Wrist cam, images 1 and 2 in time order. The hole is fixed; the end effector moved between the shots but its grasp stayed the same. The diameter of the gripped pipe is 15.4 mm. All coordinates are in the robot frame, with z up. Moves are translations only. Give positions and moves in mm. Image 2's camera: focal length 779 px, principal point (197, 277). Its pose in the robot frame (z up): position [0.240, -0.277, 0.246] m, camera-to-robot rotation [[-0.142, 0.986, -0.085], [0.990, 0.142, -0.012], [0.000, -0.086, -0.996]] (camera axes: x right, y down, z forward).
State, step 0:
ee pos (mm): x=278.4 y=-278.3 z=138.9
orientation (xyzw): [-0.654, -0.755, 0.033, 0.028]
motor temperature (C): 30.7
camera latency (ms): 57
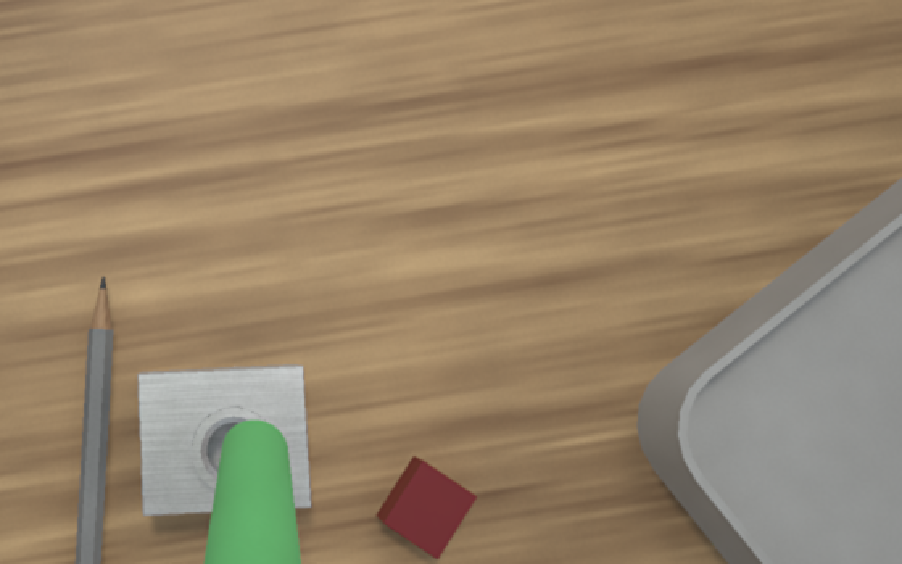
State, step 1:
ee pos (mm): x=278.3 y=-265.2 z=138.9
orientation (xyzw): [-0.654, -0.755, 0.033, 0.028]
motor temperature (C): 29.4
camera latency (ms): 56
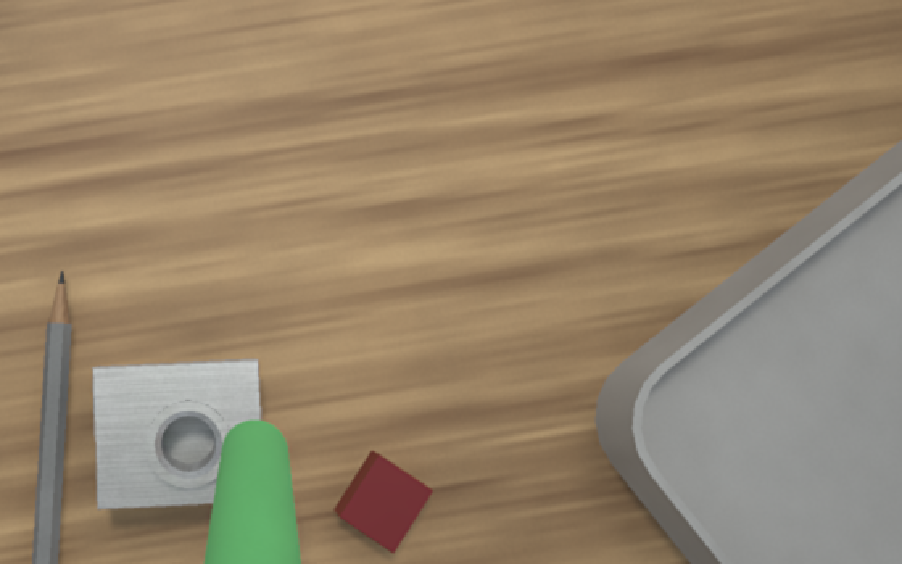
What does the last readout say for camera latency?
56 ms
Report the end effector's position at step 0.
x=278.4 y=-278.3 z=138.9
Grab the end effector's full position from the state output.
x=278.3 y=-265.2 z=138.9
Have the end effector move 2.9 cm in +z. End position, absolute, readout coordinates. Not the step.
x=278.3 y=-265.2 z=167.9
